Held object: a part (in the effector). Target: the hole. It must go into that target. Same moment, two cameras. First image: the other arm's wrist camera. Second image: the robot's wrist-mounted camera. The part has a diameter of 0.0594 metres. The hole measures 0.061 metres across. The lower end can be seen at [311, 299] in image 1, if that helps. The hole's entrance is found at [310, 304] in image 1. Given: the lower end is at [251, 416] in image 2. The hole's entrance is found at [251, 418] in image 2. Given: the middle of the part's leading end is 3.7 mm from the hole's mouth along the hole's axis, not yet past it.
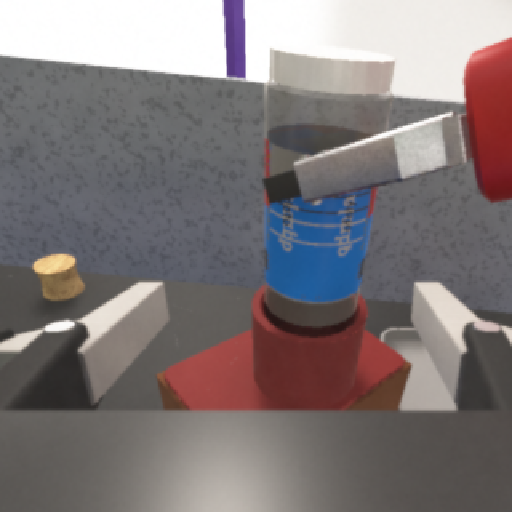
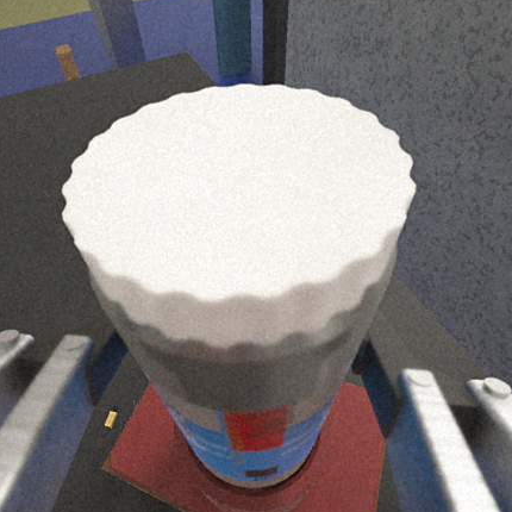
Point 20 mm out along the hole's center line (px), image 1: [312, 278]
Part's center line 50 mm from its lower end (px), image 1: [317, 228]
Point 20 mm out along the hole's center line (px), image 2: [250, 403]
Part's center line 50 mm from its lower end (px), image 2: [247, 372]
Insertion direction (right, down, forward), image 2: [0.08, 0.61, 0.79]
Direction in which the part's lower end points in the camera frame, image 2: [0.08, 0.61, 0.79]
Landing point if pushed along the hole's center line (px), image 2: [251, 418]
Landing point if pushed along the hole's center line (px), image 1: [310, 304]
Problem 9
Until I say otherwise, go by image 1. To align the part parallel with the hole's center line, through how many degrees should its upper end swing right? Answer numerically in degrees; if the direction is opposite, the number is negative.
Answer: 0
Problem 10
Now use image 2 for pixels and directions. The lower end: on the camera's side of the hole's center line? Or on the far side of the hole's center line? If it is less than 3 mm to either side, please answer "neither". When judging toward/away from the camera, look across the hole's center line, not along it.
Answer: neither
